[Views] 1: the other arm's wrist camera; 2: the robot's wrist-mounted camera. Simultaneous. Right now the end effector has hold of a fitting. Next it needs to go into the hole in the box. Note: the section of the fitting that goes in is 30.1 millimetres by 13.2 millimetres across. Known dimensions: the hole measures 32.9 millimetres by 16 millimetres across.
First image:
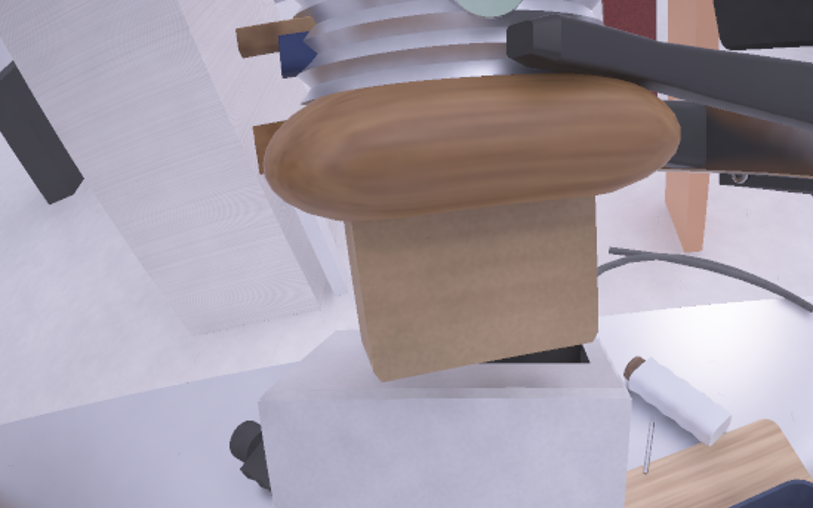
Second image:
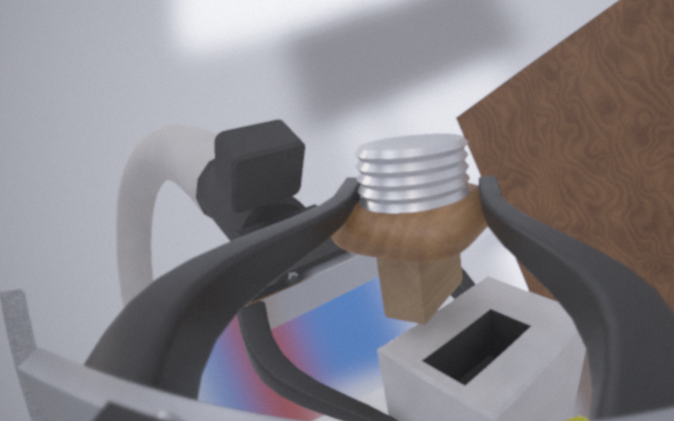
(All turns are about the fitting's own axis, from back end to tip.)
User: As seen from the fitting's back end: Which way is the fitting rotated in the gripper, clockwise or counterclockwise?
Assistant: clockwise
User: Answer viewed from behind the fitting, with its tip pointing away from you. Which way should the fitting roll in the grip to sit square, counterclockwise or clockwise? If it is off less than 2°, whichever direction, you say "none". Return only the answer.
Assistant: counterclockwise
